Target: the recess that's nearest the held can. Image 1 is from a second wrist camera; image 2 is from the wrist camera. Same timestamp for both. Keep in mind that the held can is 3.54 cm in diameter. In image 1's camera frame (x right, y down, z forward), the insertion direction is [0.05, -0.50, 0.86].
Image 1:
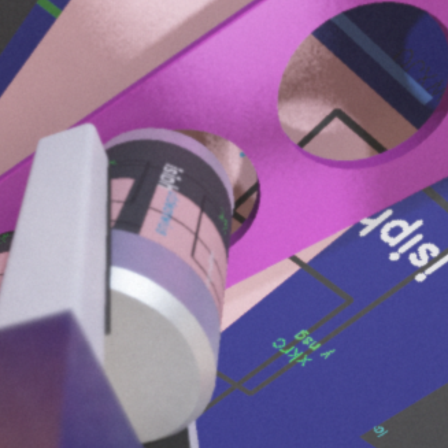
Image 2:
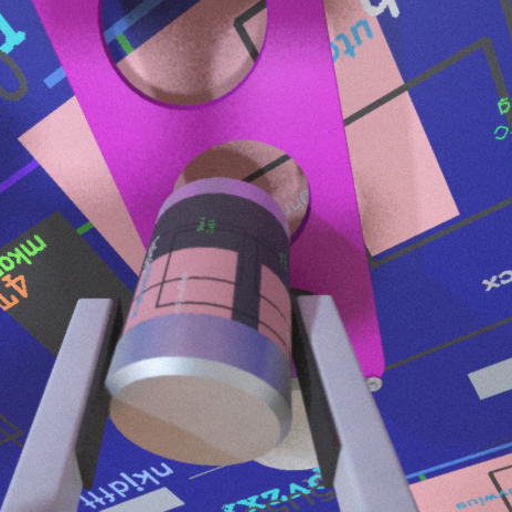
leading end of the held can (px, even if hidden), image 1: [157, 196]
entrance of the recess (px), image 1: [181, 200]
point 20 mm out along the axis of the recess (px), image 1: [187, 249]
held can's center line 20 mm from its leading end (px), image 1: [141, 240]
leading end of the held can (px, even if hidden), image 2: [222, 229]
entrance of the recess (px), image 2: [240, 208]
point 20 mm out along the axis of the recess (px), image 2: [245, 246]
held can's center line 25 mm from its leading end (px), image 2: [212, 297]
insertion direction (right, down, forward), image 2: [0.03, -0.54, 0.84]
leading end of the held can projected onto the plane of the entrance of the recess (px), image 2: [222, 223]
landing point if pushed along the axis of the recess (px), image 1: [156, 189]
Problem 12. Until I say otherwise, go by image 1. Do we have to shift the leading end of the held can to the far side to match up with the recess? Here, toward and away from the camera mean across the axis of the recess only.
yes
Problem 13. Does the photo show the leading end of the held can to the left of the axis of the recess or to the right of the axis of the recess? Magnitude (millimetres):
left, 6 mm
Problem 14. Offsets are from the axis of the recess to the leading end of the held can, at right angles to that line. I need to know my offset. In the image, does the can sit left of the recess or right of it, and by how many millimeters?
Left of it, 6 mm
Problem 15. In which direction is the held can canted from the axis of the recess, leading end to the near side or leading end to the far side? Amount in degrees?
far side, 4°
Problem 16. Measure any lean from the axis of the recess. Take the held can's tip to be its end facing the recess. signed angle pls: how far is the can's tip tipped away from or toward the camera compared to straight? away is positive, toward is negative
+4°
